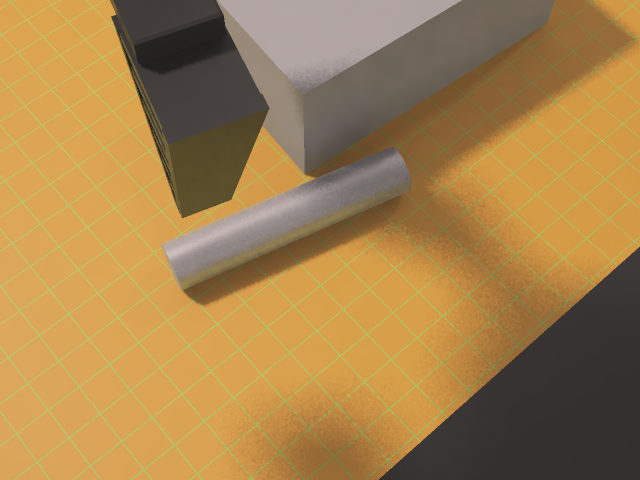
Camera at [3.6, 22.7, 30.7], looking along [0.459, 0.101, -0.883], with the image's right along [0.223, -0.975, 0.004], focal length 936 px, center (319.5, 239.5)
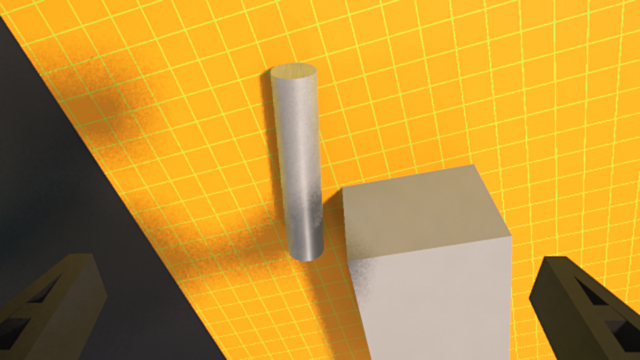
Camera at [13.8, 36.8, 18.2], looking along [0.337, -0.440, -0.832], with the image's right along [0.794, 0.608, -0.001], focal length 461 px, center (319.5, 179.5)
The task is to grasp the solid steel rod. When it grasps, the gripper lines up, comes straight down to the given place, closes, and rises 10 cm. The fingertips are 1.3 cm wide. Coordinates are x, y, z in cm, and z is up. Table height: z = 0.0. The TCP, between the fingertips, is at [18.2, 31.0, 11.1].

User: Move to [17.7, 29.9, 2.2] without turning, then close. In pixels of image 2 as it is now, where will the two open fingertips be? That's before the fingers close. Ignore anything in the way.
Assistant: [170, 117] and [416, 118]

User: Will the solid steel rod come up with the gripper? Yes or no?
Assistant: No
